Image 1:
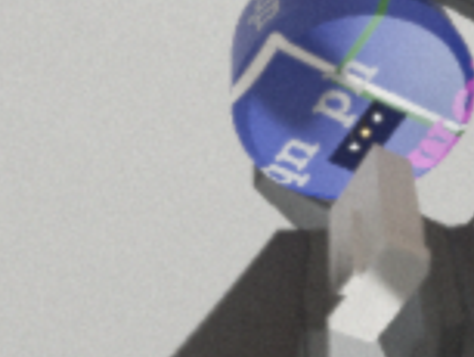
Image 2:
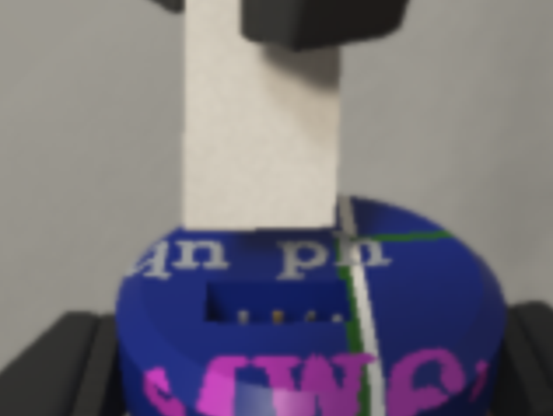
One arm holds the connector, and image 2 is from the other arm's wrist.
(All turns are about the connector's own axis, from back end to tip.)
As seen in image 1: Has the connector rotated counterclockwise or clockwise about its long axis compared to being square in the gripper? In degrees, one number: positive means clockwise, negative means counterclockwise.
28

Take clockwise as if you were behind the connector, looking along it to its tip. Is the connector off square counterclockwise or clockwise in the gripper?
Clockwise

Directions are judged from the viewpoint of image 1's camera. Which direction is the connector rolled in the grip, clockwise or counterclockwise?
Clockwise

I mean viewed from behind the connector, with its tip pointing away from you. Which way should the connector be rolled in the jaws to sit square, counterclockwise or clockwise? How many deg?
Counterclockwise, 28 deg
